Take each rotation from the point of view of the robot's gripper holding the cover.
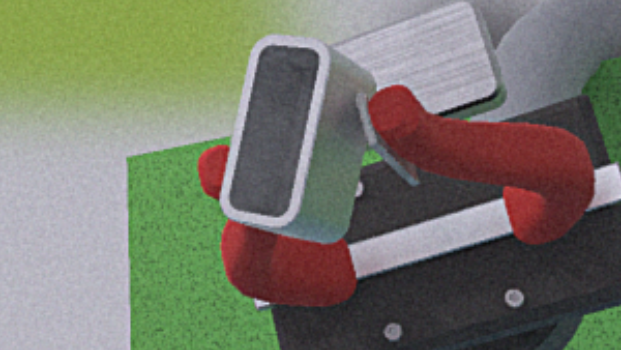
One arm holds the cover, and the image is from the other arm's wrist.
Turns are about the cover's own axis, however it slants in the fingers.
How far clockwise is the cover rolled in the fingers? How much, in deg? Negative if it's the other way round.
-28
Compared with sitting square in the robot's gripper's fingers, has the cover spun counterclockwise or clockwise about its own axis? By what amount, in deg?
Counterclockwise, 28°
